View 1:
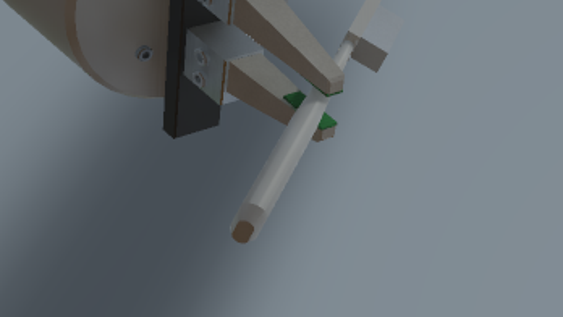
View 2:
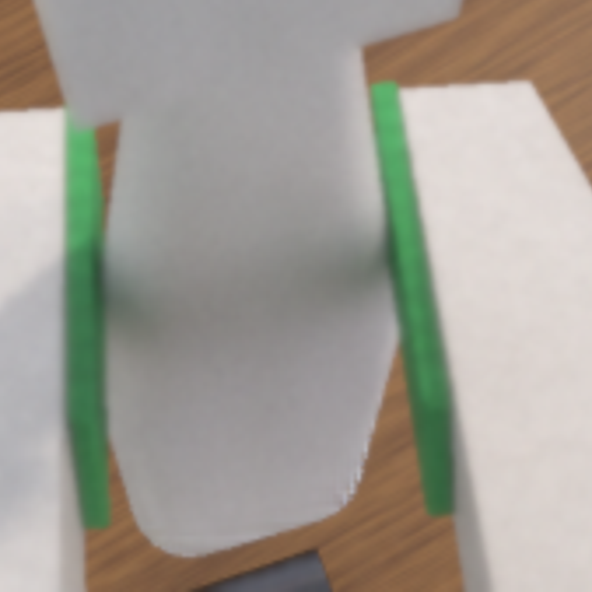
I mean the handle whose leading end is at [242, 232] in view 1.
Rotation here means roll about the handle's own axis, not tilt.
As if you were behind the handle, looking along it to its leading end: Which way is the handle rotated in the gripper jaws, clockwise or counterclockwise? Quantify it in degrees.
counterclockwise, 14.0 degrees
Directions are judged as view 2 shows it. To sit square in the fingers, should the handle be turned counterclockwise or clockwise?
clockwise
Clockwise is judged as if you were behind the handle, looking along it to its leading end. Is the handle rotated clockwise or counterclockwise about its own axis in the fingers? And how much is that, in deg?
counterclockwise, 14.0 degrees
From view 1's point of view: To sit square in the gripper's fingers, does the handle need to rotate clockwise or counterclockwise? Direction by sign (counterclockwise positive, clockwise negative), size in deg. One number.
14.0
